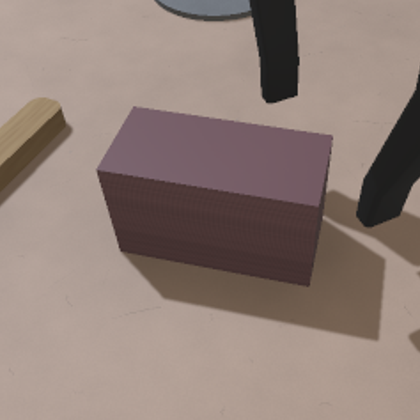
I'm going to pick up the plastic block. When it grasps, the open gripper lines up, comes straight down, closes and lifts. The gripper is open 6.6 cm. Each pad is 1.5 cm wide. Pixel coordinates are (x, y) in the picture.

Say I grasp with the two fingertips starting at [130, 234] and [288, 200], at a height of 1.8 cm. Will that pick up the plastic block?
No.
